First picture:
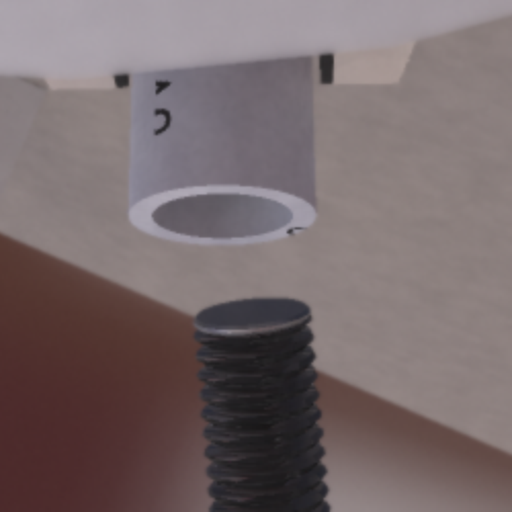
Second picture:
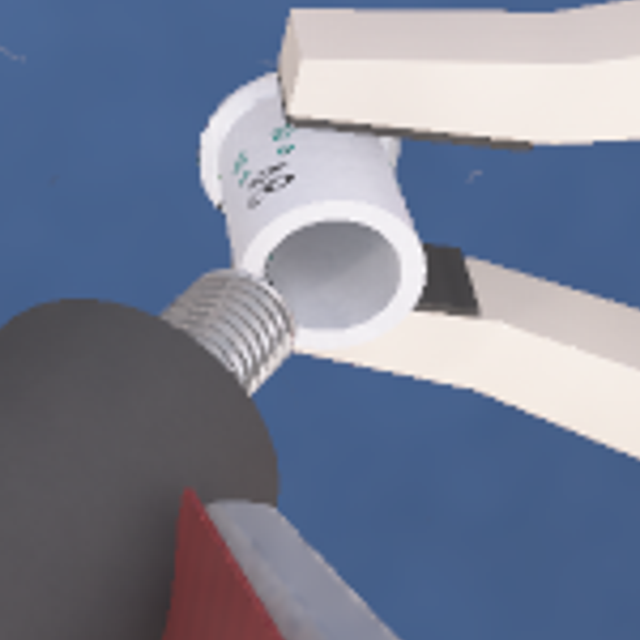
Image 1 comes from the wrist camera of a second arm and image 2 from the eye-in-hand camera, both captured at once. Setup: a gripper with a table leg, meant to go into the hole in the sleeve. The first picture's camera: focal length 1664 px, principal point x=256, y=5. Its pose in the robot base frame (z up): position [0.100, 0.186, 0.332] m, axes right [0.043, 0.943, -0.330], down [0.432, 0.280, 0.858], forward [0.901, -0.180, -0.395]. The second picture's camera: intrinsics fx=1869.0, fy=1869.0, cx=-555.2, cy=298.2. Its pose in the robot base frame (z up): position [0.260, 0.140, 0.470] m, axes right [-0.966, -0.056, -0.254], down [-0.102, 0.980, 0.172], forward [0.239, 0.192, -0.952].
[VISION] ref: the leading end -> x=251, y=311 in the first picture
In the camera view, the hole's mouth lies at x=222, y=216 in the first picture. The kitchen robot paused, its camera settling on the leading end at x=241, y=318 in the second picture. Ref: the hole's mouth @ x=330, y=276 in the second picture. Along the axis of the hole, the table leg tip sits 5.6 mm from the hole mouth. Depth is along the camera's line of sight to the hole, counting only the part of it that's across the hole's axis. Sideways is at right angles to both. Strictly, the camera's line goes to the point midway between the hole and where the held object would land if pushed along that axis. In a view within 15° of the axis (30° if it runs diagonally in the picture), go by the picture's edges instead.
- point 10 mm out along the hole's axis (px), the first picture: x=222, y=342
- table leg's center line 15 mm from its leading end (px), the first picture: x=268, y=491
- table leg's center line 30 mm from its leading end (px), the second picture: x=68, y=492
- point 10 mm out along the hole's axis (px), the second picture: x=347, y=335
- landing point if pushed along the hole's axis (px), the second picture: x=235, y=286
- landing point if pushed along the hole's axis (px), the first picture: x=251, y=244
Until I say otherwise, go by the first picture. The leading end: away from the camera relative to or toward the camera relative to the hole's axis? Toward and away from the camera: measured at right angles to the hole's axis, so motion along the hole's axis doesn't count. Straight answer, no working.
away
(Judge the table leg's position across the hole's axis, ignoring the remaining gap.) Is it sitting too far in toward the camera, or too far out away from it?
Too far out away from it
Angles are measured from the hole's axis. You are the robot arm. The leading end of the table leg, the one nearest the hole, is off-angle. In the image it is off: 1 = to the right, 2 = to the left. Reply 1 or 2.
2
